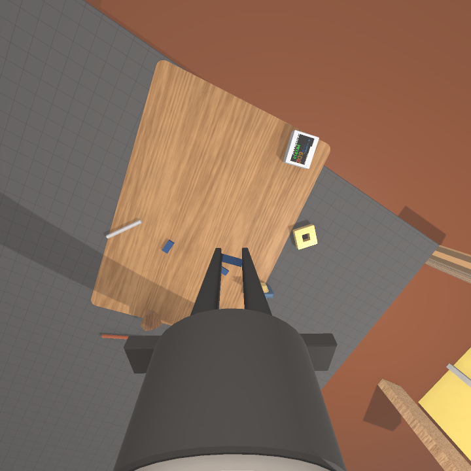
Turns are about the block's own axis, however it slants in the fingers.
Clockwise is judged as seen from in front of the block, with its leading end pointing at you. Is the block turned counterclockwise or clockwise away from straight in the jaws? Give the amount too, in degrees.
Counterclockwise, 16 degrees
